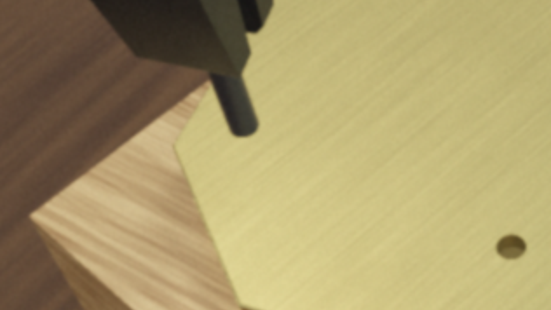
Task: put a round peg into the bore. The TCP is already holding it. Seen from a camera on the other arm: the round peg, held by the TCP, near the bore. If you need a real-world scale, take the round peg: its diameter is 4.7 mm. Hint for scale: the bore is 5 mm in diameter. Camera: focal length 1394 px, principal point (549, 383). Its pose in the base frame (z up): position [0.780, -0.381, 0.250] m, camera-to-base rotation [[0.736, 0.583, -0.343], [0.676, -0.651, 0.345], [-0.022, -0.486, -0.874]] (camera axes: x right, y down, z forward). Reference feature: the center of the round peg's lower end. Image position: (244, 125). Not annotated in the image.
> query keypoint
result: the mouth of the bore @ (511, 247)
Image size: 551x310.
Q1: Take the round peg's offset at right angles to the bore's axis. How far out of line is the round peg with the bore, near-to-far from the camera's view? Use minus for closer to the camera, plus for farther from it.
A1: +17.4 mm
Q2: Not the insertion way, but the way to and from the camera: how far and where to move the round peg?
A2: 17.4 mm closer to the camera
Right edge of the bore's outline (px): (526, 244)
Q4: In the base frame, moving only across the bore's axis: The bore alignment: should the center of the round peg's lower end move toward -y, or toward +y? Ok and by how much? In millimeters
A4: 20.5 mm +y
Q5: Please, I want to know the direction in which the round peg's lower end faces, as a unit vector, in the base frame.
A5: [-0.02, 0.04, -1.00]
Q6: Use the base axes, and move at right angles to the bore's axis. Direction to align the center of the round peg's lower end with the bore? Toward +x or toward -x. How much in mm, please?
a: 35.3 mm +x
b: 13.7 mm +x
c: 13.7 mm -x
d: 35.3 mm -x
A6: a
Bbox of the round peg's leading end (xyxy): [228, 112, 259, 137]
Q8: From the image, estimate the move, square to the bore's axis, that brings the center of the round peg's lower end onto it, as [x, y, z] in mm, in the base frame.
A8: [35.3, 20.5, 0.0]
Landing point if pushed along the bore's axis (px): (270, 206)
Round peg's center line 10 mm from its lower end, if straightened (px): (229, 81)
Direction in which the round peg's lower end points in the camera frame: [0.03, 0.45, 0.89]
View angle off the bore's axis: 35 degrees
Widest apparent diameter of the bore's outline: 31 px
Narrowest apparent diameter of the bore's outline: 25 px
